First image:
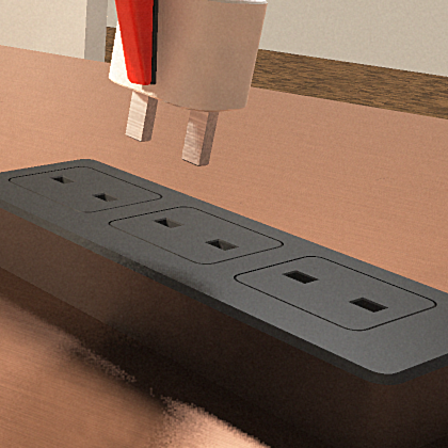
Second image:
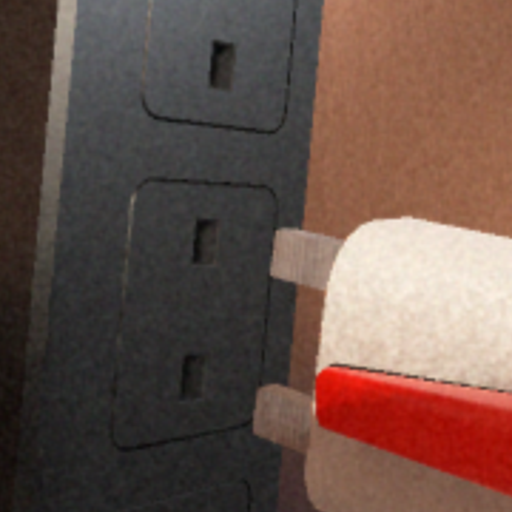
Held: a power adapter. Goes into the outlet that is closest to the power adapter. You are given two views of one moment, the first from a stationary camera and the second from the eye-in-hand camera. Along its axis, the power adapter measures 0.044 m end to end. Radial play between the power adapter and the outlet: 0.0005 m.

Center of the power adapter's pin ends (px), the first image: (165,150)
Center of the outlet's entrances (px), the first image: (194,233)
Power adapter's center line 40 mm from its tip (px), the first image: (192,3)
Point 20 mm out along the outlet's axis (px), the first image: (200,165)
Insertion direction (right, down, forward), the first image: [-0.04, 0.94, 0.34]
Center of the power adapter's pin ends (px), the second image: (270,329)
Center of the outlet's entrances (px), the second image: (200,310)
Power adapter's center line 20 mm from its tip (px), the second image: (394,368)
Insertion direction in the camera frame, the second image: [-0.77, -0.07, 0.63]
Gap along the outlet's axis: 25 mm
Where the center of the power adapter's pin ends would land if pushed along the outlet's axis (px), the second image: (146,301)
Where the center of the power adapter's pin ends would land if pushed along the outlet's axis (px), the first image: (159,238)
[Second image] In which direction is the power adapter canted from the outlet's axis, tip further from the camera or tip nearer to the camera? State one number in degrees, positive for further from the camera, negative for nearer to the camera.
-5
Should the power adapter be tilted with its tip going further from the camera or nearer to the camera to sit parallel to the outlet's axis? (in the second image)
Further
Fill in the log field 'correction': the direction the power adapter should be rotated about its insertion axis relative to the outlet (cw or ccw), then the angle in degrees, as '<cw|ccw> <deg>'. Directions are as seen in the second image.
cw 3
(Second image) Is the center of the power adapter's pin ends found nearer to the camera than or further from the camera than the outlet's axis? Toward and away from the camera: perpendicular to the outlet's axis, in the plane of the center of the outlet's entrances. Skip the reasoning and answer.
Nearer
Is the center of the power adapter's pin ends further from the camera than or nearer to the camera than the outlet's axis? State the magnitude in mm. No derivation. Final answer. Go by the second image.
Nearer, 12 mm
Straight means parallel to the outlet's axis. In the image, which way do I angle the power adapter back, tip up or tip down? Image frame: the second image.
Tip down
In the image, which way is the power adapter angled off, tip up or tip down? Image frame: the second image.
Tip up
